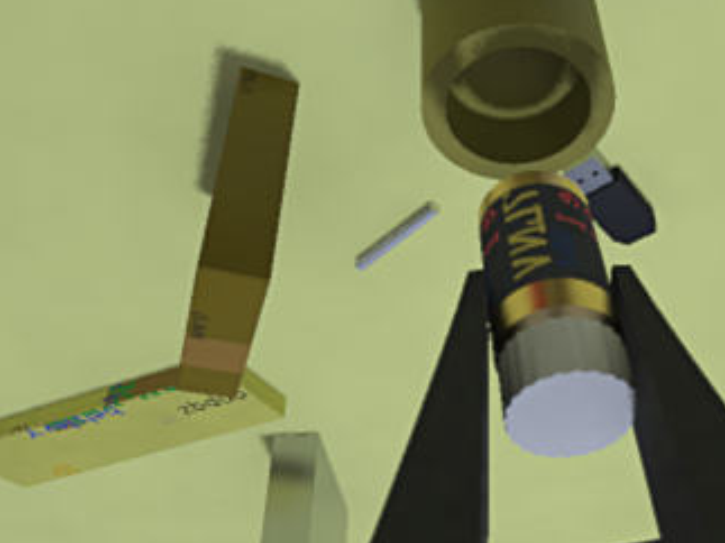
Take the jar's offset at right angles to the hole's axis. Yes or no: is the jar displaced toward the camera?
No

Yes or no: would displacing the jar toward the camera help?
Yes

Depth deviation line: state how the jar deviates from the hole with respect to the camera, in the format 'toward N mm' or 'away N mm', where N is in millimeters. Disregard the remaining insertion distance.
away 6 mm

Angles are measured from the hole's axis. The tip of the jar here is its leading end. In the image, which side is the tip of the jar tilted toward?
Left

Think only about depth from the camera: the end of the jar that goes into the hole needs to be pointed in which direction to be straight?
Toward the camera

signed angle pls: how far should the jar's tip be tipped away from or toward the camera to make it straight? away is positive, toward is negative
-9°

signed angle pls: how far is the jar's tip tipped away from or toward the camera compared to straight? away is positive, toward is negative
+9°
